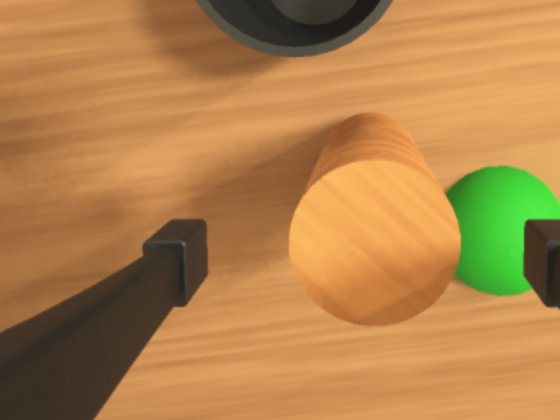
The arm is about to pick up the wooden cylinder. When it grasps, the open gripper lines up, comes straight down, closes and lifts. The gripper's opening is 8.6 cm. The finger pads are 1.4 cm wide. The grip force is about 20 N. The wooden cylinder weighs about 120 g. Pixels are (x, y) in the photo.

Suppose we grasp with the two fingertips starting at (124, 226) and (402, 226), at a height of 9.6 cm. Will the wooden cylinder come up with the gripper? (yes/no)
no
